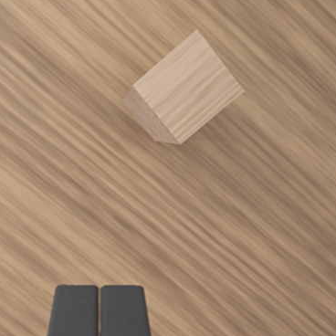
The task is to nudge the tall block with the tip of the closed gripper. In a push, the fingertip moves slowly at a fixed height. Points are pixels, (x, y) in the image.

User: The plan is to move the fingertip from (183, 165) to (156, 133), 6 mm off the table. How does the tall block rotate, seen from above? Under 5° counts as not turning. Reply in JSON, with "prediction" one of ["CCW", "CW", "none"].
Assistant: {"prediction": "CW"}
